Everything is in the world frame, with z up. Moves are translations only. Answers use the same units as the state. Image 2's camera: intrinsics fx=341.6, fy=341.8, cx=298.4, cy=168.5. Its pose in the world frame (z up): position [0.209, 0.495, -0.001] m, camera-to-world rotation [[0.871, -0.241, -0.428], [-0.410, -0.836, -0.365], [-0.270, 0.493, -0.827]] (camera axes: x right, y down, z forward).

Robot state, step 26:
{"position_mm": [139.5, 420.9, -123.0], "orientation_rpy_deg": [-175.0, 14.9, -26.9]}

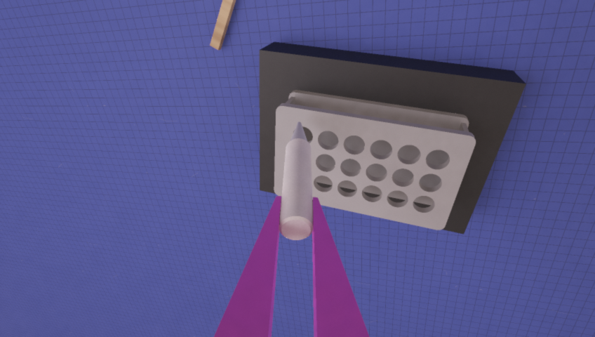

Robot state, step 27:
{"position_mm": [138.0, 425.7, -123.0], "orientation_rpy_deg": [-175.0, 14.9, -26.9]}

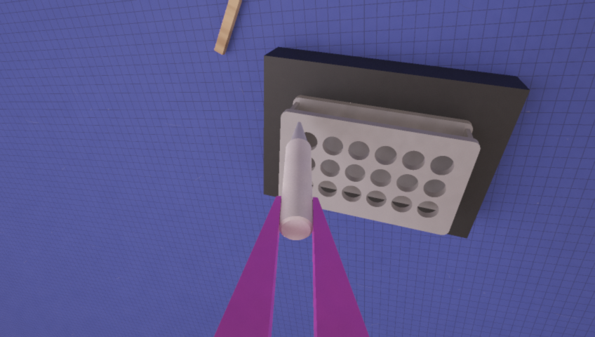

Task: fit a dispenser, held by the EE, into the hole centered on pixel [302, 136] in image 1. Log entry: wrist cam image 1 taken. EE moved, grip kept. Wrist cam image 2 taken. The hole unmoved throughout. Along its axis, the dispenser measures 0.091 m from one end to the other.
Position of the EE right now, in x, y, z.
[138.0, 425.7, -123.0]

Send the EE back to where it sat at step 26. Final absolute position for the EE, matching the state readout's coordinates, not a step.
[139.5, 420.9, -123.0]

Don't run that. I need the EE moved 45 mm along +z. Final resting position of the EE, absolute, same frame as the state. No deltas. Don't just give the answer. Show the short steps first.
Now at [138.0, 425.7, -123.0]
Move by [0.0, 0.0, 45.0]
x: 138.0 + 0.0 = 138.0
y: 425.7 + 0.0 = 425.7
z: -123.0 + 45.0 = -78.0
=> [138.0, 425.7, -78.0]
